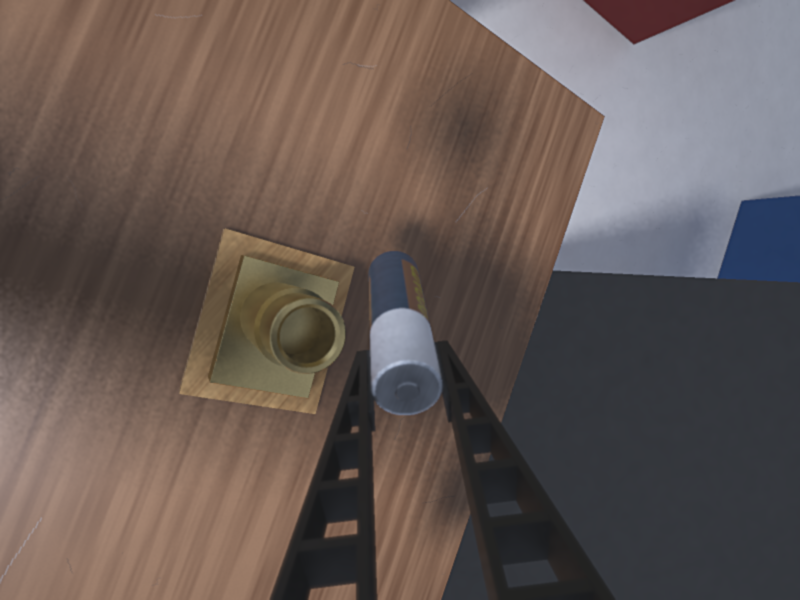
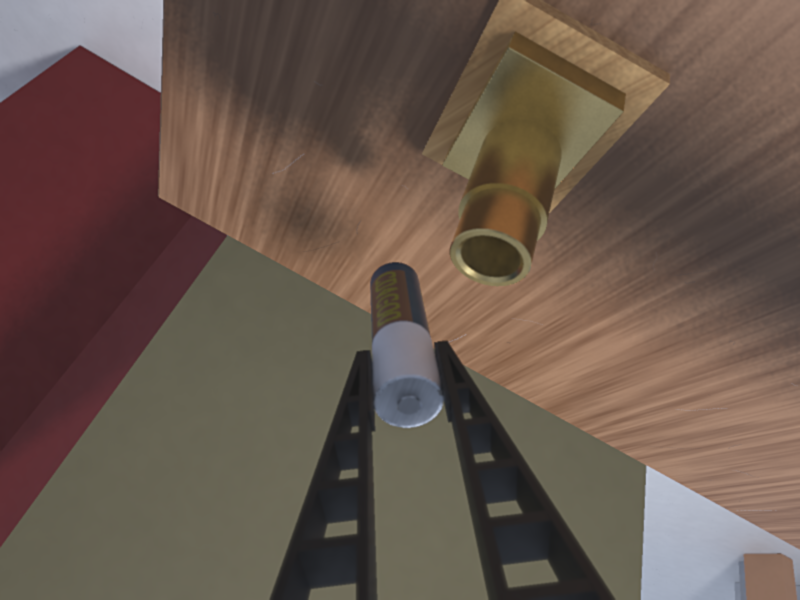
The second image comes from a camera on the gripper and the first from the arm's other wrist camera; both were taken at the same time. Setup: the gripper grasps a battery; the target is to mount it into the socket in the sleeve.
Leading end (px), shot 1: x=393, y=273
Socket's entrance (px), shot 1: x=309, y=335
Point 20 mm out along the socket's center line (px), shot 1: x=325, y=345
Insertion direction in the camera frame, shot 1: [-0.43, -0.08, 0.90]
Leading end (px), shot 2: x=394, y=283
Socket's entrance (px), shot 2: x=489, y=260
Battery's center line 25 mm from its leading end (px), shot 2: x=398, y=319
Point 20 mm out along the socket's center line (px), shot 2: x=475, y=306
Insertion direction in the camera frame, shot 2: [0.31, -0.77, 0.56]
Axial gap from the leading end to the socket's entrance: 4.7 mm
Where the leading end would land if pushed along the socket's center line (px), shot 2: x=398, y=274
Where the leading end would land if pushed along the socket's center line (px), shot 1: x=388, y=272

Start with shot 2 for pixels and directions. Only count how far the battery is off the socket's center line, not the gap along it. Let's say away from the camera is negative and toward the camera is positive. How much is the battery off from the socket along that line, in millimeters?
-24.9 mm

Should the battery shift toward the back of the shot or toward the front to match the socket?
Toward the front

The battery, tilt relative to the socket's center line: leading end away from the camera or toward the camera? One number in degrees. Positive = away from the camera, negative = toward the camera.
28.1

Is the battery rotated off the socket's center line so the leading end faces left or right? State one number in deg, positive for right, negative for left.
-16.5

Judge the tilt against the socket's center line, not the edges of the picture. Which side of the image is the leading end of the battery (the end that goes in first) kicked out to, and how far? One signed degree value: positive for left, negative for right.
16.5°

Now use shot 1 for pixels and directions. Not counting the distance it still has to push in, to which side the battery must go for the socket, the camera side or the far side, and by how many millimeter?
To the camera side, 22.8 mm.

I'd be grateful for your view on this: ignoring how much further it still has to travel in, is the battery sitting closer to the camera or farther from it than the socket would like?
farther
